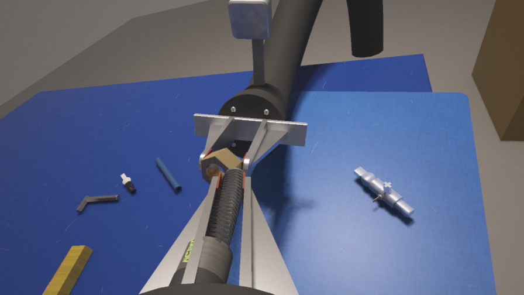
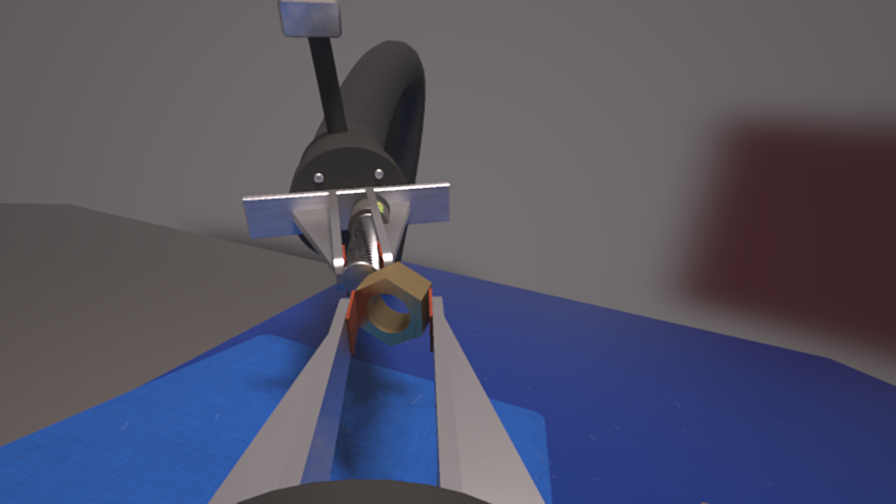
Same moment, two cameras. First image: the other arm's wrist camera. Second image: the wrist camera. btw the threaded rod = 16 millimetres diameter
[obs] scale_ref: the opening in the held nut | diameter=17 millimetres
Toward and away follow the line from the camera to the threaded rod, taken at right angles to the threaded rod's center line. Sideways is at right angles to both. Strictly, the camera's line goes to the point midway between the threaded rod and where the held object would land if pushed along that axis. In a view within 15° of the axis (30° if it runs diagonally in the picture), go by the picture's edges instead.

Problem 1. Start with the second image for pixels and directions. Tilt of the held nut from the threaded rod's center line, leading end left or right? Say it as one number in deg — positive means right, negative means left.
+20
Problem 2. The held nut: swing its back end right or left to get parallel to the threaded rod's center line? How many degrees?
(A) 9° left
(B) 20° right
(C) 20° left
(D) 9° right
B
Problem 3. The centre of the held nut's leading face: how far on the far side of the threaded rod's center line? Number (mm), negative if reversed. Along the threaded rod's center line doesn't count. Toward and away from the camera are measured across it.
+2.2
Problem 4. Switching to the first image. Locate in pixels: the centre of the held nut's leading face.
(216, 174)
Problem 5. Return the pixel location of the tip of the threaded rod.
(236, 177)
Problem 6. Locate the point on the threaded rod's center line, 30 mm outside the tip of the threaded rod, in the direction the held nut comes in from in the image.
(244, 154)
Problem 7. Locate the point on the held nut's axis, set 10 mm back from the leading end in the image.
(224, 167)
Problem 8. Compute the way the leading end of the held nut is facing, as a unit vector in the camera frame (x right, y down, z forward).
[-0.47, 0.40, -0.79]
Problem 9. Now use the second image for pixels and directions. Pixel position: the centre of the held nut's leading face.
(400, 294)
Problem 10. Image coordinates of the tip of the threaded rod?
(361, 280)
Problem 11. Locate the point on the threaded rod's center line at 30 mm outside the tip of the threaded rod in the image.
(354, 321)
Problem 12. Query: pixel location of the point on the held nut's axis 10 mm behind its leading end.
(391, 308)
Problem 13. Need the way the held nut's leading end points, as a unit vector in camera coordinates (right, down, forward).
[0.26, -0.42, 0.87]
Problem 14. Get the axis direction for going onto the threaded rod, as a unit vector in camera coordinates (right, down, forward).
[-0.09, -0.41, 0.91]
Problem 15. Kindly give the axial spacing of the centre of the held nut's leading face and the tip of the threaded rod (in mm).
6.4
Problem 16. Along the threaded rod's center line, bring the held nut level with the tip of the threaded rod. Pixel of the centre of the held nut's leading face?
(400, 286)
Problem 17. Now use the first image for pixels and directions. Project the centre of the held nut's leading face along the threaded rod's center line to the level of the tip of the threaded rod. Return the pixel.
(213, 180)
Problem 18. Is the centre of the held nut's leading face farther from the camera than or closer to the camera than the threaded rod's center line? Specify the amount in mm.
9.2 mm farther
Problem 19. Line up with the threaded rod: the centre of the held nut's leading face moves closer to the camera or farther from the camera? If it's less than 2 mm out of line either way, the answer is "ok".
Closer
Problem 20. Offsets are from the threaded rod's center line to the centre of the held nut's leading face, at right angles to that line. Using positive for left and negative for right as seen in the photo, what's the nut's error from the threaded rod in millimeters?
+13.1 mm
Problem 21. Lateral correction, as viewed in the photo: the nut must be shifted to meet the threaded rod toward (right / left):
Right
